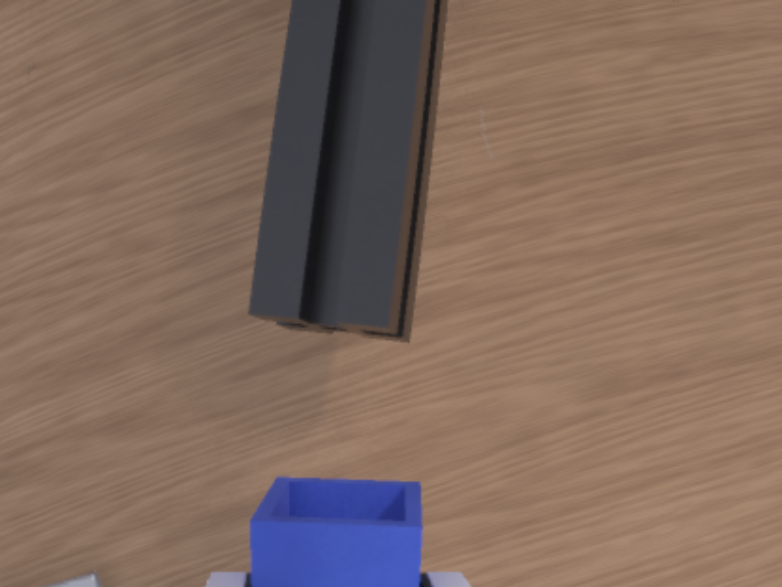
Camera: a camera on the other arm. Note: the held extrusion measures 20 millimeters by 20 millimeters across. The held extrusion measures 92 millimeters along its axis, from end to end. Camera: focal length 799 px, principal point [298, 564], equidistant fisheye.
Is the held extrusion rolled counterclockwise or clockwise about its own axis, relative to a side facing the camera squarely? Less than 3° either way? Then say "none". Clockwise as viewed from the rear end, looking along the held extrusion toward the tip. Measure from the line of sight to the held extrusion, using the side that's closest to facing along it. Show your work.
Across its tip, its midline runs from [270, 322] to [399, 336]
Square to the camera, that would run from [267, 320] to [400, 337]
So it's rolled about 14° clockwise
Answer: Clockwise

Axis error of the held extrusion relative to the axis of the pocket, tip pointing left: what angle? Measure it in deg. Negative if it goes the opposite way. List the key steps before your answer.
Tip at [333, 328]
50 mm back along its center line: [371, 27]
If it were straight, that would be at [333, 6]
The difference has a component of 39.2 px right
At about 6.62 px/mm, that's 39.2 / 6.62 = 5.9 mm
Its rear end leans asin(5.9 / 50) = 7° that way, so its tip points left
Answer: 7

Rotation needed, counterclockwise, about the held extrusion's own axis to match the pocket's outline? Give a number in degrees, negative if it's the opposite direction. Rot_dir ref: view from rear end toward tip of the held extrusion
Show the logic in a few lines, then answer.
Across its tip, its midline runs from [270, 322] to [399, 336]
Matched to the pocket, that would run from [267, 321] to [400, 337]
So it's rolled about 9° clockwise
Answer: 9

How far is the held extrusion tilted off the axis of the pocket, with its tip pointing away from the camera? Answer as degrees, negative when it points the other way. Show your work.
If it were straight, the held extrusion would be seen about 86° from end-on
It's seen about 95° from end-on
Its rear end leans 95 - 86 = 9° farther from the camera, so its tip points closer to the camera
Answer: -9

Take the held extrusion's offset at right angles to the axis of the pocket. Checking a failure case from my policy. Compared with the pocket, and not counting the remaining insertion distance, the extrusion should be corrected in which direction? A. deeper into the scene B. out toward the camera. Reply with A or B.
A

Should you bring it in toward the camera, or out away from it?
Out away from it

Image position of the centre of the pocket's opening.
[342, 499]

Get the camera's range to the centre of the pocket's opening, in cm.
13.4 cm

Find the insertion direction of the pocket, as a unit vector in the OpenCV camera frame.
[0.00, 0.93, 0.36]

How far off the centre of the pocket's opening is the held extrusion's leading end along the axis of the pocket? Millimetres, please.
29.0 mm

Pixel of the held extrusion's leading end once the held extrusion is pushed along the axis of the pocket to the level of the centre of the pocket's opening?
[332, 514]
